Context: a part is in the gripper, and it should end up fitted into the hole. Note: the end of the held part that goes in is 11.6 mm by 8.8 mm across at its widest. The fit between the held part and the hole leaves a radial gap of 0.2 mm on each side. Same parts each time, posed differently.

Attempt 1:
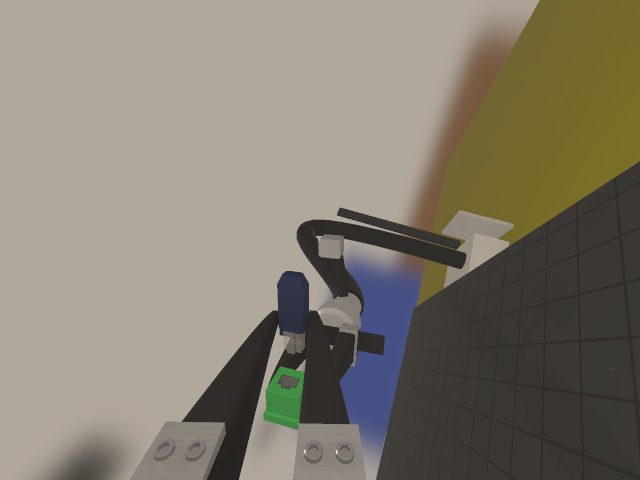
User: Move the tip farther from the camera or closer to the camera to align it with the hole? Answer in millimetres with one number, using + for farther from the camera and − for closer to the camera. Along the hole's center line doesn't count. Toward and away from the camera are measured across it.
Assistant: -0.1
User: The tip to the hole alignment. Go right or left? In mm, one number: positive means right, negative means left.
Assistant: -4.1
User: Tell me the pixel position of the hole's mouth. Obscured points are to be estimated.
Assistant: [288, 381]

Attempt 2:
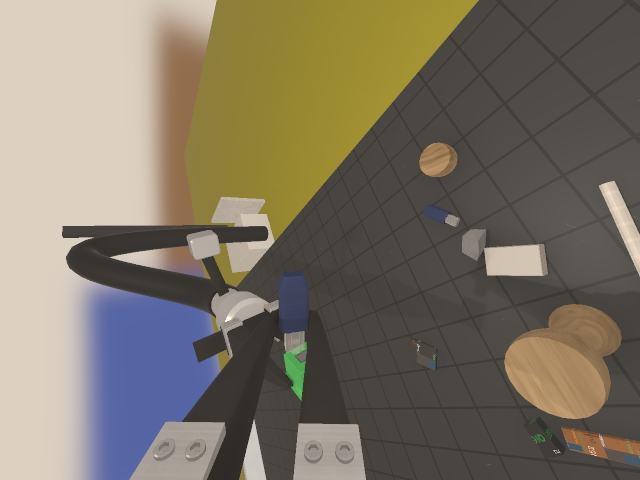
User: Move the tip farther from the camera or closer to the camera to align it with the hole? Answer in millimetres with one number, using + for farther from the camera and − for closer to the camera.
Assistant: +6.2
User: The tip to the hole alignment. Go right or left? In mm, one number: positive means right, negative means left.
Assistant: +6.7
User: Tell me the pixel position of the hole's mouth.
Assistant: [305, 354]

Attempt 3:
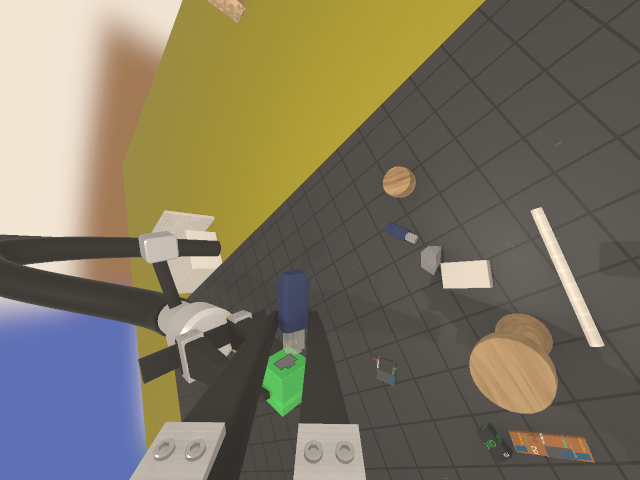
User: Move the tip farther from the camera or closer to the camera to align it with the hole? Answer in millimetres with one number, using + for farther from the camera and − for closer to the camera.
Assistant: -4.0
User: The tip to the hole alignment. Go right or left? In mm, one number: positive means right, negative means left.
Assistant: -5.2
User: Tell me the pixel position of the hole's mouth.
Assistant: [285, 361]

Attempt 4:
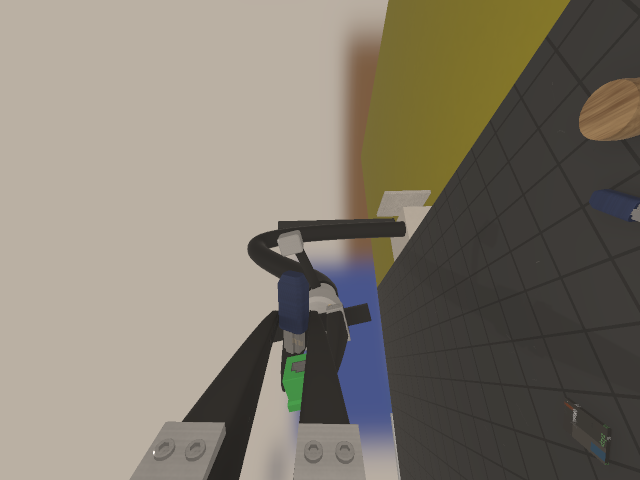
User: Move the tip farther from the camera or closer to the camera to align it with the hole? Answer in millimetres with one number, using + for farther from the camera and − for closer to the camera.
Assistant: +3.1
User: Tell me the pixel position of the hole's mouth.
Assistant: [300, 365]

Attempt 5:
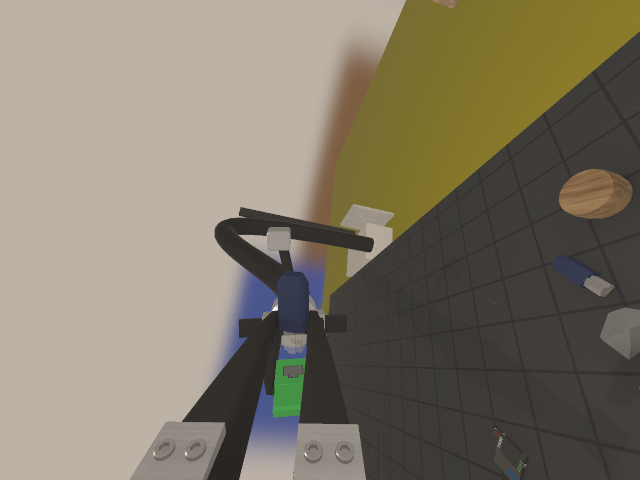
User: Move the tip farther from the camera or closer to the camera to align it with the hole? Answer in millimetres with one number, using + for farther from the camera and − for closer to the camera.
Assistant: -2.0
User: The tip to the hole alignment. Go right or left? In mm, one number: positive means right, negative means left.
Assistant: -1.2
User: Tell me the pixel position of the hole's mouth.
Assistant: [293, 370]

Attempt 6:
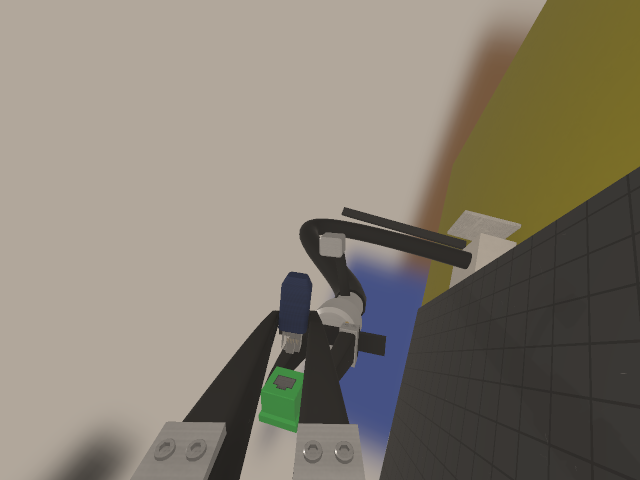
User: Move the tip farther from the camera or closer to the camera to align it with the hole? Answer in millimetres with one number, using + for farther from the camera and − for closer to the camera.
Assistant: -4.7
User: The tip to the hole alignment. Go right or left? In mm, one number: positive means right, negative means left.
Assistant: -4.6
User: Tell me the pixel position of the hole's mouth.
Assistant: [284, 381]

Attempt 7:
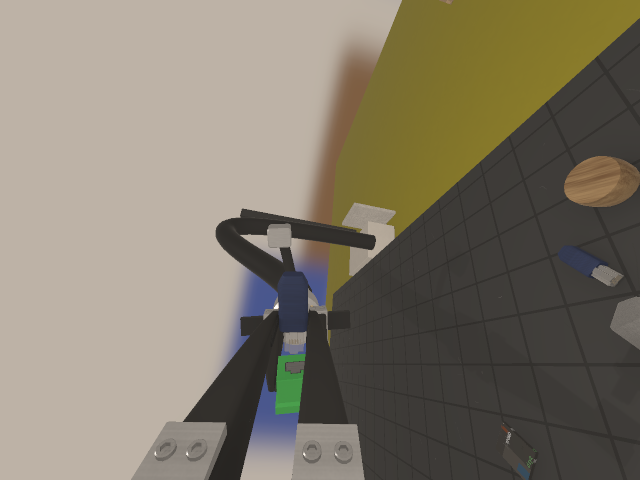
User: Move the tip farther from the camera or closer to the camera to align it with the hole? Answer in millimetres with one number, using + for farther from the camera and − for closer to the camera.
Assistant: -4.5
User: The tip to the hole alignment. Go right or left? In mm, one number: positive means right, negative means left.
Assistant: +0.1
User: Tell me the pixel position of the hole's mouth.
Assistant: [295, 366]

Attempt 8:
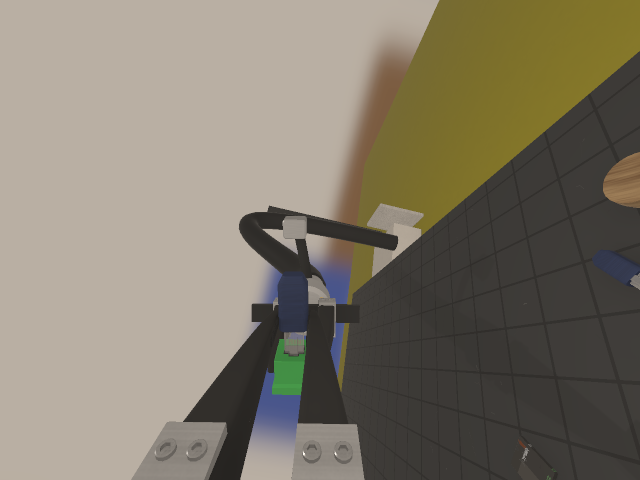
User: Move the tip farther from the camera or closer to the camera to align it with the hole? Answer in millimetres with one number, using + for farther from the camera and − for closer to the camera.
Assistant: 0.0
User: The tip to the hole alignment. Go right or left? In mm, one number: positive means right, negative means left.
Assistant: 0.0
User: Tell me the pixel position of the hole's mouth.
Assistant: [294, 349]
